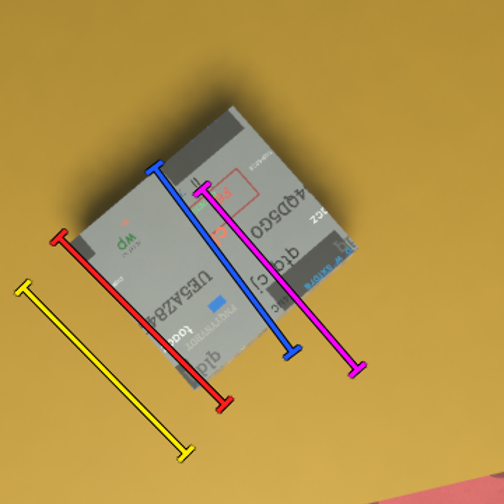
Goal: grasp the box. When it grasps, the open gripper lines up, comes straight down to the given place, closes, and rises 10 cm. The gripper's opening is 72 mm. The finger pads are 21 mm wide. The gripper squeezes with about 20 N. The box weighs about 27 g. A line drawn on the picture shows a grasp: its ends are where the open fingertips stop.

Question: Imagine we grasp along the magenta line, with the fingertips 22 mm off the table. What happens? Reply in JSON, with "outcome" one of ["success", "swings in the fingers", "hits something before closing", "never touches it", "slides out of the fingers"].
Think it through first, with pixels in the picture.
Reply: Open fingertips: (202, 189) and (357, 369)
Way in: a finger hits the box at (226, 159).
Answer: {"outcome": "hits something before closing"}
